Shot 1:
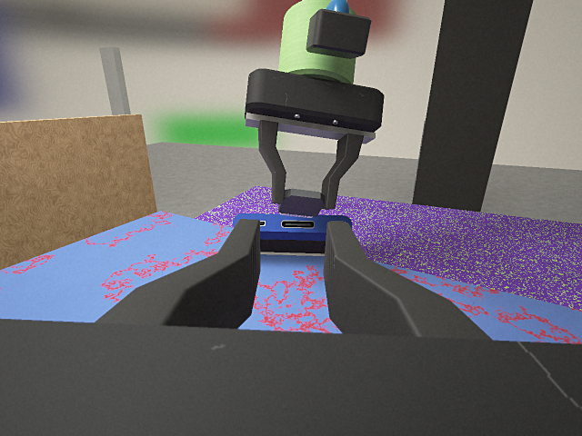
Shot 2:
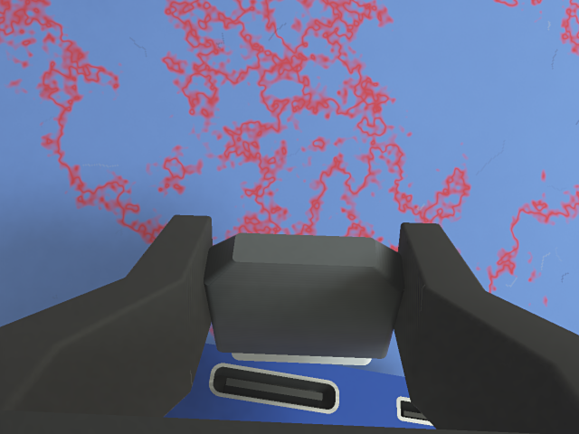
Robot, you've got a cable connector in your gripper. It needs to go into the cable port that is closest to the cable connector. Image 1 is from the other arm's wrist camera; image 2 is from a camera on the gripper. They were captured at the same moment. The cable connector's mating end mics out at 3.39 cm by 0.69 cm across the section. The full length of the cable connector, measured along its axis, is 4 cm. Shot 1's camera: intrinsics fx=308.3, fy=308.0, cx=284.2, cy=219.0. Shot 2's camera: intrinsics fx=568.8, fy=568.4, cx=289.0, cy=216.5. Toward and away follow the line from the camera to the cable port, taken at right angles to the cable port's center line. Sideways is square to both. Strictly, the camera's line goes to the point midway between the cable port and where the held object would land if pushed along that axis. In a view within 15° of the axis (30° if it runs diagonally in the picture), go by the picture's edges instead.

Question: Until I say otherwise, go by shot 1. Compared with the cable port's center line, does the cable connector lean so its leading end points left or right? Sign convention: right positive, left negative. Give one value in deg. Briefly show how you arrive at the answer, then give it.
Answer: Leading end at (296, 213)
30 mm back along its center line: (303, 198)
If it were straight, that would be at (296, 196)
The difference has a component of 7.2 px right
At about 1.08 px/mm, that's 7.2 / 1.08 = 6.7 mm
Its back end leans asin(6.7 / 30) = 13° that way, so its leading end points left
Final answer: -13

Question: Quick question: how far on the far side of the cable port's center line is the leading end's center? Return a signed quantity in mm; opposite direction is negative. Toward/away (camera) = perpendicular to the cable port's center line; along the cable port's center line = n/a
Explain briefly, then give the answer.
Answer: Shot 1: leading end at (296, 213), cable port at (297, 224)
Shot 2: leading end at (301, 350), cable port at (275, 388)
Let g be the gap along the axis, d the offset away from shot 1's camera, and s the offset to the right in shot 1
s ≈ -1.6 mm
In shot 1 it looks 10.7 mm out along the axis: 0.5 g + 0.87 d = 10.7
In shot 2 it looks 10.8 mm out along the axis: 0.39 g - 0.84 d - 0.39 s = 10.8
Solving: g = 23.5 mm, d = -1.2 mm
Final answer: -1.2

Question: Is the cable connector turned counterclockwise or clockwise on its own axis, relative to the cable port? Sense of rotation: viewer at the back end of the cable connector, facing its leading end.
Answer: counterclockwise

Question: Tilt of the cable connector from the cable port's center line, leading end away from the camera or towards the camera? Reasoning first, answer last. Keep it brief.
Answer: Leading end at (296, 213)
30 mm back along its center line: (303, 198)
If it were straight, that would be at (296, 196)
The difference has a component of 2.0 px towards the camera
At about 0.89 px/mm, that's 2.0 / 0.89 = 2.2 mm
Its back end leans asin(2.2 / 30) = 4° that way, so its leading end points away from the camera
Final answer: away
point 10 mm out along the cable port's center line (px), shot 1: (297, 219)
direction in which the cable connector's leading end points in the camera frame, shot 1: [-0.18, 0.44, 0.88]
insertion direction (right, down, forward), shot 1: [0.04, 0.51, 0.86]
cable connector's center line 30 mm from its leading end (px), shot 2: (303, 278)
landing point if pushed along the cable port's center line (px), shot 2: (281, 384)
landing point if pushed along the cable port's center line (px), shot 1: (296, 225)
